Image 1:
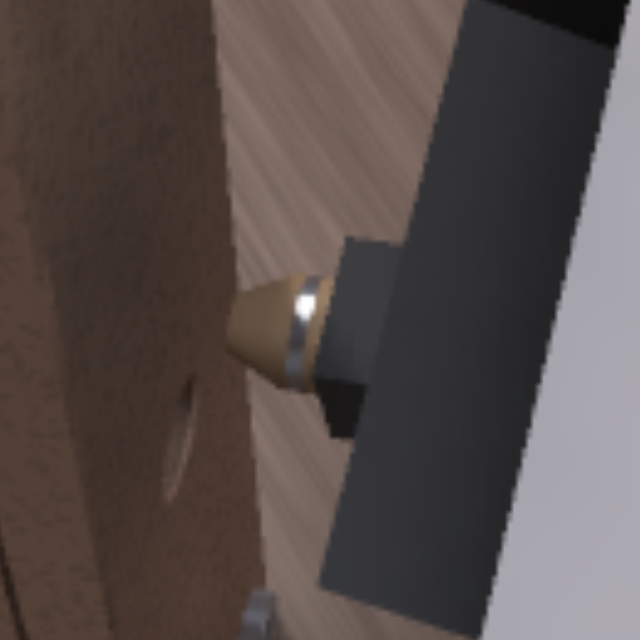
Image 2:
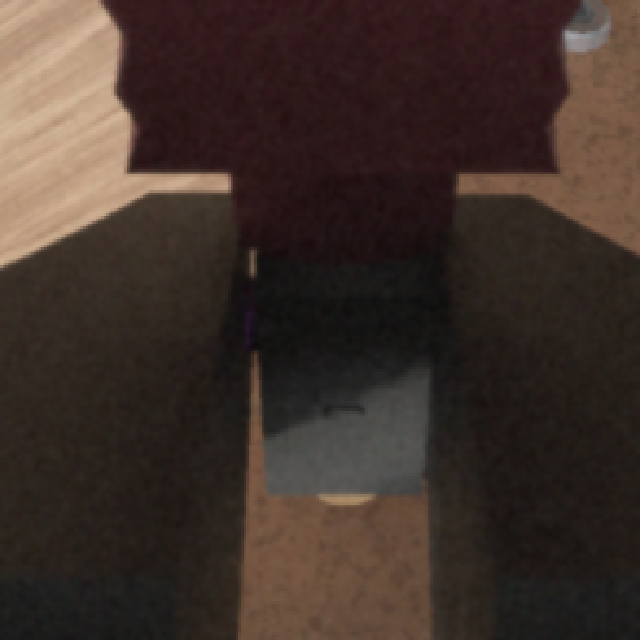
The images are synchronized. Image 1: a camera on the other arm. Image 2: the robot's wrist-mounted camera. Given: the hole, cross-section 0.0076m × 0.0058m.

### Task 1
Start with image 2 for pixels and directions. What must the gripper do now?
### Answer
Tilt the grasped workpiece's tail end 5° further from the camera, pivoting on its tip. Twist it 6° clockwise, as seen from its tail end. Move the grasped workpiece 5 mm to the right and 5 mm further from the camera. Then guide it straight in.
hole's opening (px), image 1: (181, 437)
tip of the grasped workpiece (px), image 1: (235, 323)
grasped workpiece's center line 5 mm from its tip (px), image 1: (317, 335)
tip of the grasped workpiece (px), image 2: (345, 484)
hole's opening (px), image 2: (433, 439)
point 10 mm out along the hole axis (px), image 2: (440, 343)
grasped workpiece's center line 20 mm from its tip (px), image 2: (344, 304)
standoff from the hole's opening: 2 mm
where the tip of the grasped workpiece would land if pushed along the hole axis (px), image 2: (345, 504)
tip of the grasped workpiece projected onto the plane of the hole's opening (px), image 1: (197, 316)
